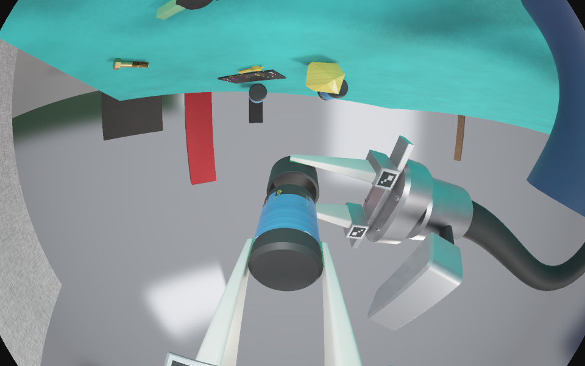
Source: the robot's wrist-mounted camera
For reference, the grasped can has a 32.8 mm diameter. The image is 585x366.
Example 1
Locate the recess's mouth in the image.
(292, 194)
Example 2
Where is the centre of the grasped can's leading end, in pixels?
(289, 205)
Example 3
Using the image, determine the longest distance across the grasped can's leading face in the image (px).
45 px
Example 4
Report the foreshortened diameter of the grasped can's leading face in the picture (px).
38 px
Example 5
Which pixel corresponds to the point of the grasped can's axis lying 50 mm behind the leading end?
(285, 264)
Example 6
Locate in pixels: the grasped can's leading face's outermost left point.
(267, 204)
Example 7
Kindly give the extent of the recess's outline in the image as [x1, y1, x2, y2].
[269, 173, 316, 211]
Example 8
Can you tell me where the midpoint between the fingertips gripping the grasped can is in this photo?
(287, 243)
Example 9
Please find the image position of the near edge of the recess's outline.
(294, 173)
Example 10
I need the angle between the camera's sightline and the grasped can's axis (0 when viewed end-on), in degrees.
32°
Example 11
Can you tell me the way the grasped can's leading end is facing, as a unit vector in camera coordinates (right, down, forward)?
[0.03, -0.43, 0.90]
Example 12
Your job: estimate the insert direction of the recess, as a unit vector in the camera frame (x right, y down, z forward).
[0.03, -0.55, 0.83]
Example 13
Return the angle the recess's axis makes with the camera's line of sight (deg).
37°
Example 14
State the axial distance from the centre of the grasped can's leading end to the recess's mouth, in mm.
17.9 mm
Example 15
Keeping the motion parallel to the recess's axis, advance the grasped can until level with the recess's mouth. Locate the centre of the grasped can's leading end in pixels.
(290, 189)
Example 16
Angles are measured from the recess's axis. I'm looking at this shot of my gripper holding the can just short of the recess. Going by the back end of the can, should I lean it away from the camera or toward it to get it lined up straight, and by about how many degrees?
Away from the camera, 8°
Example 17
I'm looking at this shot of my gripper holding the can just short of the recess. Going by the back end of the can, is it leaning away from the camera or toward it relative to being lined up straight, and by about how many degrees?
Toward the camera, 8°
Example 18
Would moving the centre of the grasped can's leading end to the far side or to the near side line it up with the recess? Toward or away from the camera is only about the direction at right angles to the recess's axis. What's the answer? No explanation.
far side
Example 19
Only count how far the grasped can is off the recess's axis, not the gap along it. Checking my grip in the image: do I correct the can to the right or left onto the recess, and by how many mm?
Right, 1.7 mm
